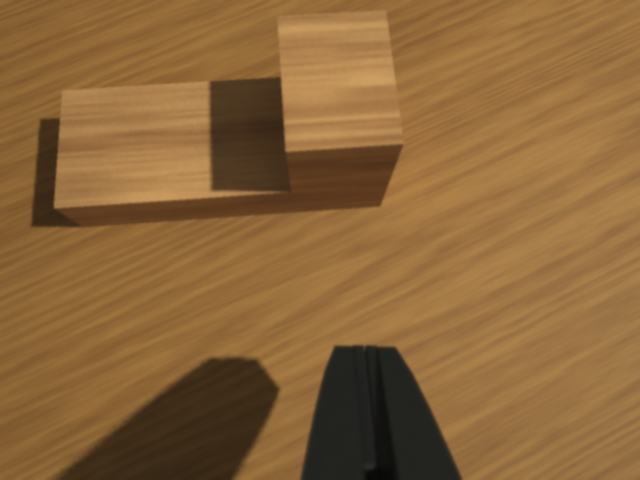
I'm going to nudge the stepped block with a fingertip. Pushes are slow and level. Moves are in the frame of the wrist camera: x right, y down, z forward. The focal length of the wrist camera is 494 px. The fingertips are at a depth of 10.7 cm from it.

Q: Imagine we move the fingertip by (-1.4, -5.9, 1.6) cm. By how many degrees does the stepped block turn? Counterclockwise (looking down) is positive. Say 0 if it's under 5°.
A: 14

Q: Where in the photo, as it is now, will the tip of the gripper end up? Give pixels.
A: (299, 111)

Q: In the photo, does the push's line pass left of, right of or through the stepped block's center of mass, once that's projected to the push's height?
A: Right of it
